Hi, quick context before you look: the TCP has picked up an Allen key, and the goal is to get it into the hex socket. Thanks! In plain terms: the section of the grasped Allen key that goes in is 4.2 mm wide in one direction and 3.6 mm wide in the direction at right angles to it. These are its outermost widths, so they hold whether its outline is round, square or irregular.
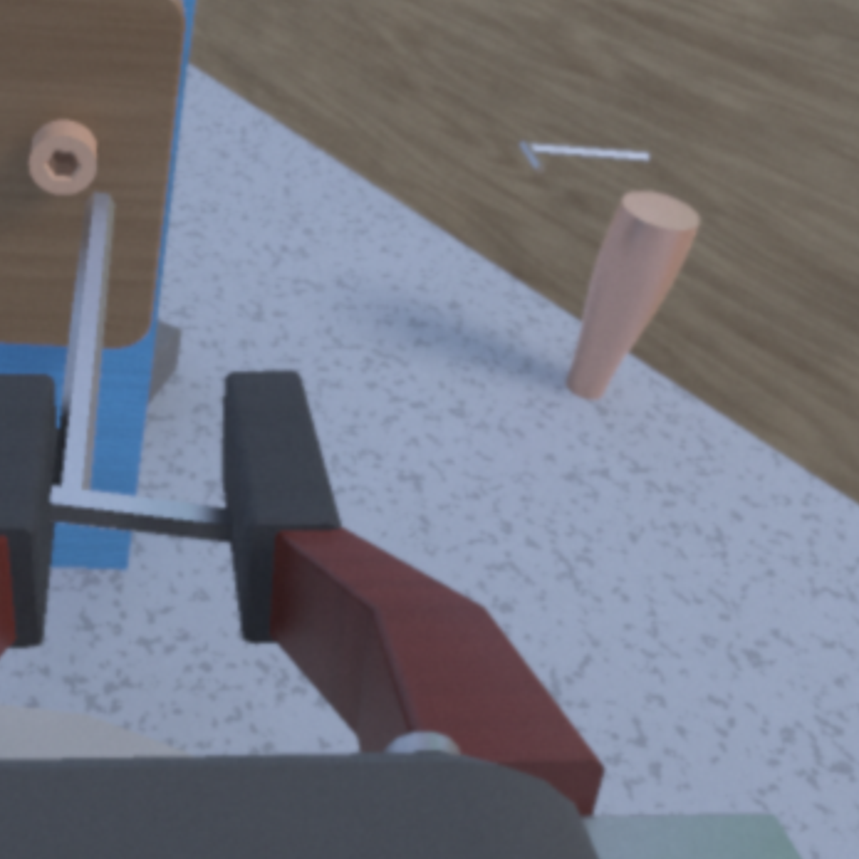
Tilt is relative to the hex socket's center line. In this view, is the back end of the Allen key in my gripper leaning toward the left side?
Yes
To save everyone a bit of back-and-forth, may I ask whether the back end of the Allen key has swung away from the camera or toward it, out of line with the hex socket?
Away
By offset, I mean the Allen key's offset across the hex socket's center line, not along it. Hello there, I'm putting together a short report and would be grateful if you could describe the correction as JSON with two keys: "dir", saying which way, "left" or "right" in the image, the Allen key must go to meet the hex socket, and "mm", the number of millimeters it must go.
{"dir": "left", "mm": 5.8}
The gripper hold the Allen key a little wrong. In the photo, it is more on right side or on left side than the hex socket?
Right side
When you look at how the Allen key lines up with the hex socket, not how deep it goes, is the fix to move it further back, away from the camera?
Yes
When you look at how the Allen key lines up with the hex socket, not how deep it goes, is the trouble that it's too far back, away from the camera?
No
